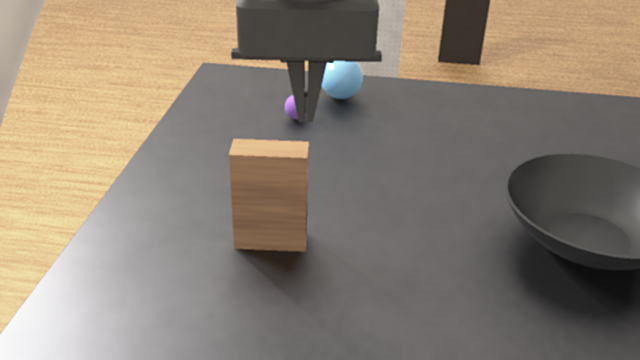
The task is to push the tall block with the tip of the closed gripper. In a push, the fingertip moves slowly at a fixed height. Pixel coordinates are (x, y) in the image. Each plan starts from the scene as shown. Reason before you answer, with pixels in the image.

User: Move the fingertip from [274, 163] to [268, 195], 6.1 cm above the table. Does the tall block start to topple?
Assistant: Center of mass: [270, 196]
The push is 6.1 cm up, and the edge of the base is 1.4 cm past the center of mass.
Tipping takes table friction over about 0.2, and most tables have more.
Answer: Yes

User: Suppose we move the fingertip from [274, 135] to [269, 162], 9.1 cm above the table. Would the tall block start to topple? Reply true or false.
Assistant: Center of mass: [270, 196]
The push is 9.1 cm up, and the edge of the base is 1.4 cm past the center of mass.
Tipping takes table friction over about 0.2, and most tables have more.
Answer: true
